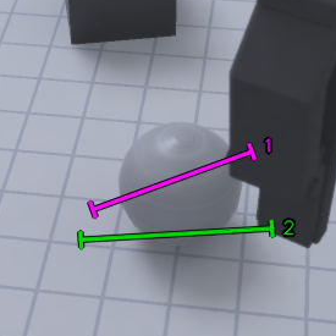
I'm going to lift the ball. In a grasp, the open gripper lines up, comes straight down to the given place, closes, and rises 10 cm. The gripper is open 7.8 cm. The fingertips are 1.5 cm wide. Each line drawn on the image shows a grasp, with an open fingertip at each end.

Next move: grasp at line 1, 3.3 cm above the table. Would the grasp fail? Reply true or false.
false
